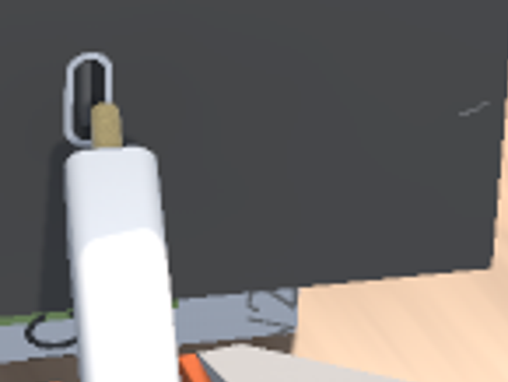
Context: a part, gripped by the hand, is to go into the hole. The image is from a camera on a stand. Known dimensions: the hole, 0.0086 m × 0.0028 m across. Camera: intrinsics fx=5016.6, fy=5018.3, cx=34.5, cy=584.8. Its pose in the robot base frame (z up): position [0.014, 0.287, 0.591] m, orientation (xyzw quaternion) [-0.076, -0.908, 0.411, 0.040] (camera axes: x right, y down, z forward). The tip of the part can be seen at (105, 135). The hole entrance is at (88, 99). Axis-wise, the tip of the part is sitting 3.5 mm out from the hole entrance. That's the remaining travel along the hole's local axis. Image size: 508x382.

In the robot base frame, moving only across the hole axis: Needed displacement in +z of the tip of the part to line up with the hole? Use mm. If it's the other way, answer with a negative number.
1
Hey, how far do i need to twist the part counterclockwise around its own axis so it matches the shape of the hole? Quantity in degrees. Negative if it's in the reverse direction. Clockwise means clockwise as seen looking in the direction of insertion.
-3
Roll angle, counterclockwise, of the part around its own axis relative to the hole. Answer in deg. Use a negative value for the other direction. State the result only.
3
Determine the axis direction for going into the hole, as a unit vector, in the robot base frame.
[0.00, -1.00, 0.00]
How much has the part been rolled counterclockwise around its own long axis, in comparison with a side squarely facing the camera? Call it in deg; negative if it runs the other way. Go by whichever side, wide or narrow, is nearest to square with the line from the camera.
-3
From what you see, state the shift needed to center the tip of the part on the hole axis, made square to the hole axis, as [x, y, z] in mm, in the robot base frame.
[0.9, 0.0, 1.4]
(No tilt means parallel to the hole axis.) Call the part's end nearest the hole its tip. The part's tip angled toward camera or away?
toward
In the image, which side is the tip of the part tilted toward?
Right
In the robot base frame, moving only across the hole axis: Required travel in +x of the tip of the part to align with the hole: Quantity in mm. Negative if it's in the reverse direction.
1
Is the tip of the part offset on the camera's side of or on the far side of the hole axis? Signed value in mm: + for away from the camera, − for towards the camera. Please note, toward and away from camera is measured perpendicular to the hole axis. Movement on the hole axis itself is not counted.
2
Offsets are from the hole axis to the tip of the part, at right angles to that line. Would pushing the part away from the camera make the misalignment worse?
Yes
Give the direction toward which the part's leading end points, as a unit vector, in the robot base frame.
[-0.11, -0.98, 0.14]
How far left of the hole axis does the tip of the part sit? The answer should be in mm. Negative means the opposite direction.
0
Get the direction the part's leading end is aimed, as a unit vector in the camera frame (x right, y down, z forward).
[-0.06, -0.76, 0.65]
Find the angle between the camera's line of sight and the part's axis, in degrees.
45
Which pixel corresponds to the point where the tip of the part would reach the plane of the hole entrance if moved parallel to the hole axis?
(98, 111)
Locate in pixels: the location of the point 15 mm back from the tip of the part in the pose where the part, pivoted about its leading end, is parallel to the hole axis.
(137, 239)
